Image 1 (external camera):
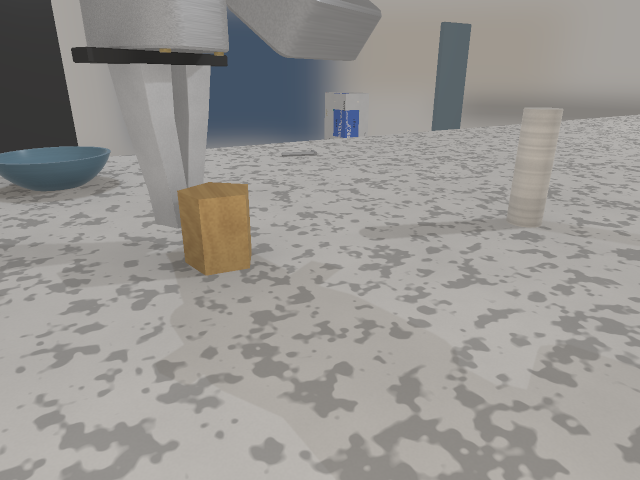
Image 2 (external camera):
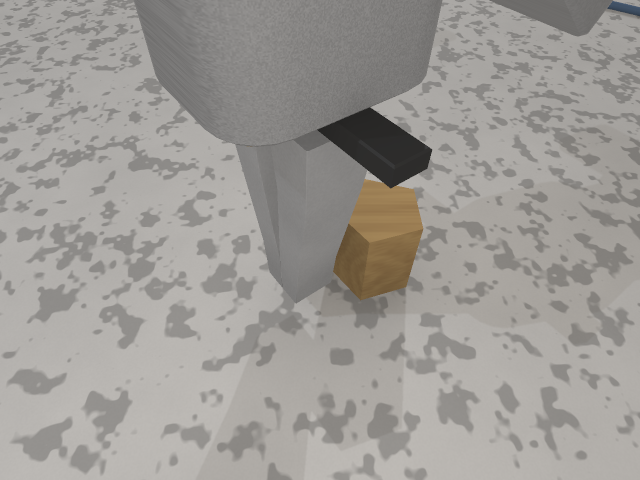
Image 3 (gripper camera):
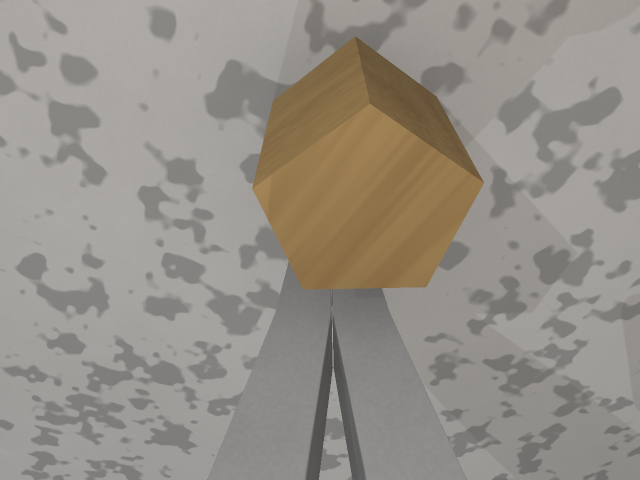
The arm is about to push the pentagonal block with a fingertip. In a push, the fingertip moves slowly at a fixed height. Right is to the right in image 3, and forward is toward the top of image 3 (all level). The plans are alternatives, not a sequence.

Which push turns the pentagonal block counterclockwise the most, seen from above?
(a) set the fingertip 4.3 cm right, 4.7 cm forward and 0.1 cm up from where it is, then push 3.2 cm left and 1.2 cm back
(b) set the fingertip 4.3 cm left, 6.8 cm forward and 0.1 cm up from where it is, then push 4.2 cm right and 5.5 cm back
(b)
